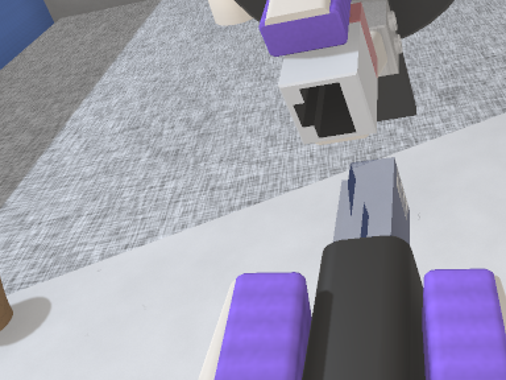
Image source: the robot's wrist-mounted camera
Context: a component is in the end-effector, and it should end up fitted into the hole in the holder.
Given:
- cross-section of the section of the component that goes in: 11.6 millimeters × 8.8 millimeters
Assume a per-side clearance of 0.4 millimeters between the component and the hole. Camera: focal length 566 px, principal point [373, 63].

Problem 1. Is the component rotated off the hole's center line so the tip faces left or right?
Right
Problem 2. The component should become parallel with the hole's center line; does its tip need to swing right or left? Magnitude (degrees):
3 degrees left
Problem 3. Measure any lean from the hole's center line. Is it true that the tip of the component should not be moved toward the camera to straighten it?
No
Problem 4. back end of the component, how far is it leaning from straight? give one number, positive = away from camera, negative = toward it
-3°
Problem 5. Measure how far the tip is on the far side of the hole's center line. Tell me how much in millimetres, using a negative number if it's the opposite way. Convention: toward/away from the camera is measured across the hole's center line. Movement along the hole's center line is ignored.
-2.6
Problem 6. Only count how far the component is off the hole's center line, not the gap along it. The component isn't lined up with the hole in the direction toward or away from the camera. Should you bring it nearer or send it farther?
Farther
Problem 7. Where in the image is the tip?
[381, 186]
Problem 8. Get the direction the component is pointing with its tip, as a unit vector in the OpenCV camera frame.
[0.06, -0.56, 0.83]
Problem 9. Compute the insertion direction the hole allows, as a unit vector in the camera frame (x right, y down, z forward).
[0.01, -0.61, 0.79]
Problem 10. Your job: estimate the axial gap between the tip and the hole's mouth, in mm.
18.9
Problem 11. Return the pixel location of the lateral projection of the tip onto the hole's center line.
[319, 194]
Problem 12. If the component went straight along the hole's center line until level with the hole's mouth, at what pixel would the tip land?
[381, 103]
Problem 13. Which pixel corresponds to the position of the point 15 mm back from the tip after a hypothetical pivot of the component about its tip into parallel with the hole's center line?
[380, 276]
